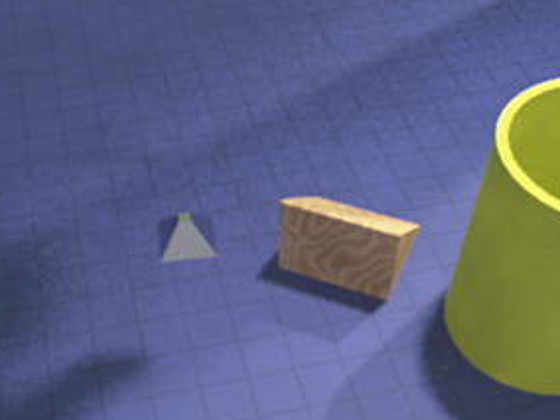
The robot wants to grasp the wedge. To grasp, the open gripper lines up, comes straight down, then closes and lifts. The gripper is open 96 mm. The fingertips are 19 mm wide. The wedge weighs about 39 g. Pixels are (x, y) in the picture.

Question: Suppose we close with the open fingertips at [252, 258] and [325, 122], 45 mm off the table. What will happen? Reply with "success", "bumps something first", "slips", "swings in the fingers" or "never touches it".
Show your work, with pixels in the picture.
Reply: Way in: clear.
Between the pads: nothing. They close 4 mm short of it.
Answer: never touches it
